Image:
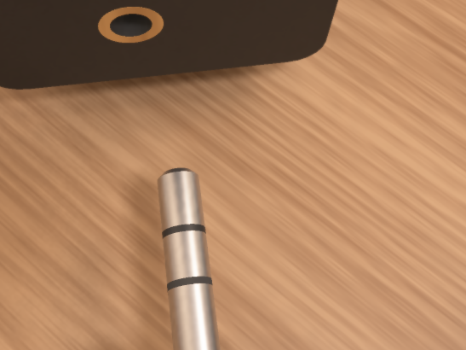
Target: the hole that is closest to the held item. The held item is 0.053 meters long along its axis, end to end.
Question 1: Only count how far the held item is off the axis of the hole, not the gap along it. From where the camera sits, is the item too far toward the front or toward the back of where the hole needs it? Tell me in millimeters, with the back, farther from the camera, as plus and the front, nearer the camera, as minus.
+5.8 mm

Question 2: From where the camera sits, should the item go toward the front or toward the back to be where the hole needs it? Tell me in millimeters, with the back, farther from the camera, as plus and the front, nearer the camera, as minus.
-5.8 mm

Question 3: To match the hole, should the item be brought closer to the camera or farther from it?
Closer

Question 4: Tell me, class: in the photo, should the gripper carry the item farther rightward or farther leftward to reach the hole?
It should carry it farther leftward.
